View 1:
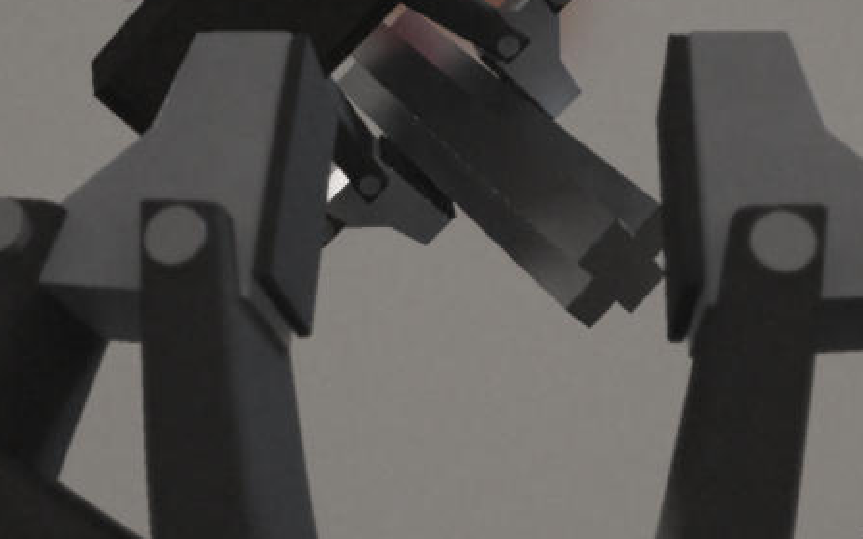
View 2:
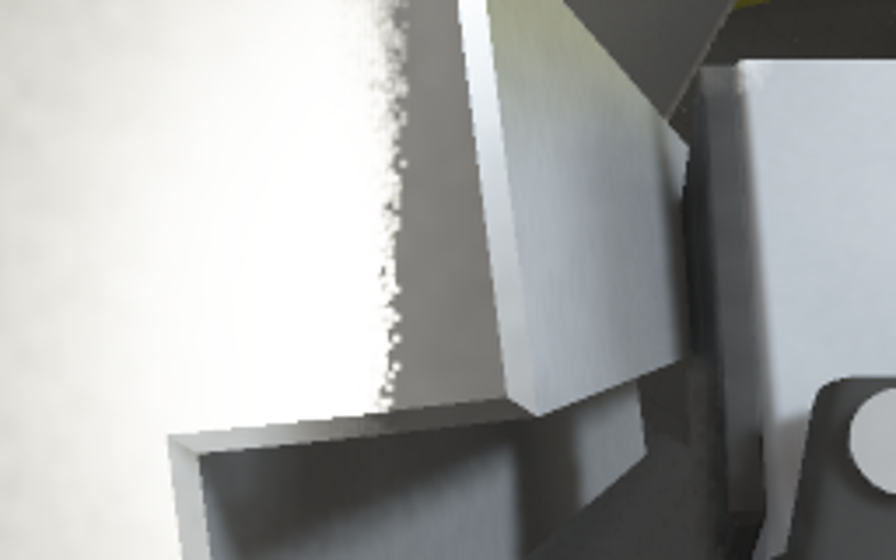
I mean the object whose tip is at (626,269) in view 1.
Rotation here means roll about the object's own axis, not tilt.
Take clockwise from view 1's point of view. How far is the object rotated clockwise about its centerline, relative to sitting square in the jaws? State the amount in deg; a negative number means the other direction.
+7
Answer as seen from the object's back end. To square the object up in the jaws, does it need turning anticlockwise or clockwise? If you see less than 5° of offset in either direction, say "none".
clockwise
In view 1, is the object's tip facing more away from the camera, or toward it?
toward
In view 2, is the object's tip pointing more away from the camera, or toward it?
away
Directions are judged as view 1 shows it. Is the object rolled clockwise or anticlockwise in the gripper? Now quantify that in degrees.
7° clockwise
